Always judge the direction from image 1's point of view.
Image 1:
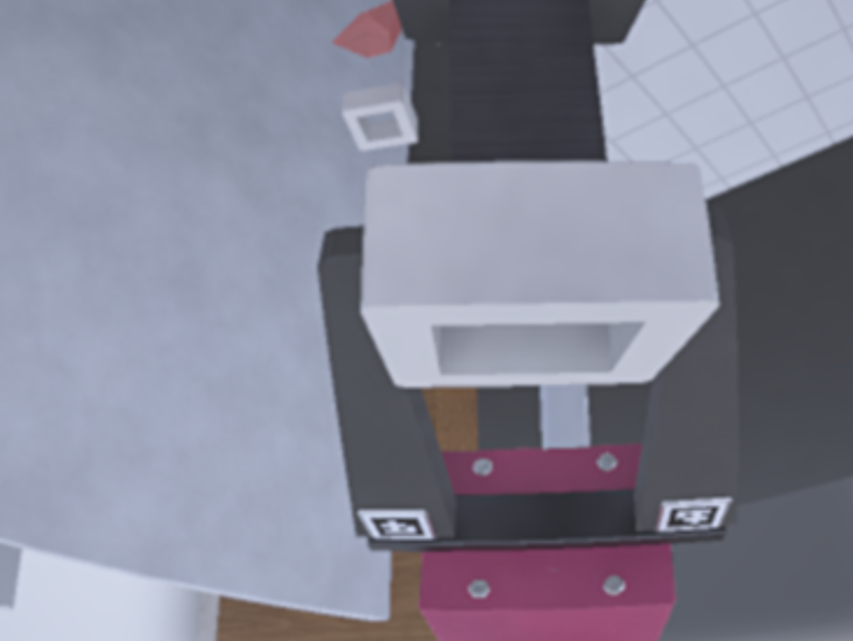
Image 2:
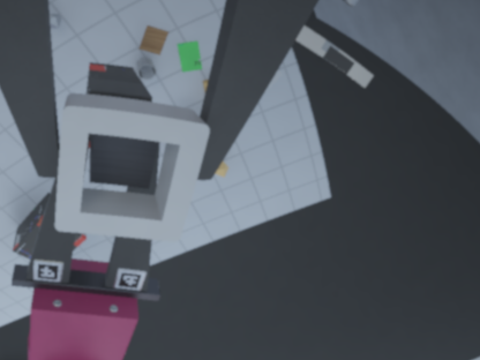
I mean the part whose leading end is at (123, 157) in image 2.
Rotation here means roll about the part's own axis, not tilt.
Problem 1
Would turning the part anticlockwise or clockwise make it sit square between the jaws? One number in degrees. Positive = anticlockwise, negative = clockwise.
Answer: 6.1
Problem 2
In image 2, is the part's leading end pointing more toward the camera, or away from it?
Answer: Away
